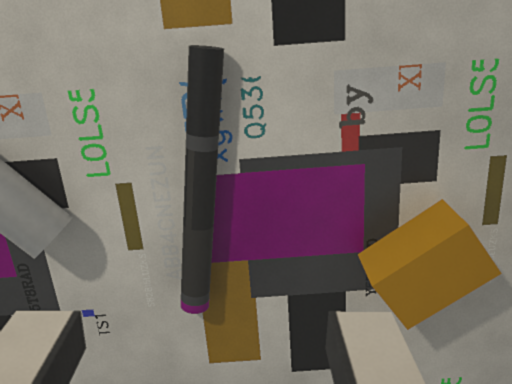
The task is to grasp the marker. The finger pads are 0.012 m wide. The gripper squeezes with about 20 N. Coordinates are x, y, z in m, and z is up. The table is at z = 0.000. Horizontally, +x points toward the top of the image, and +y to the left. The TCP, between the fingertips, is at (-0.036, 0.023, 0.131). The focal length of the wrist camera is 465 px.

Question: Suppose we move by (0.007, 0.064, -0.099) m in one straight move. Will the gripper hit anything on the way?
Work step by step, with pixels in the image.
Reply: Path of the gripper's tip: (206, 329) to (79, 175)
Height above the table: 0.131 m to 0.033 m
Nothing is in the way.
Answer: No.
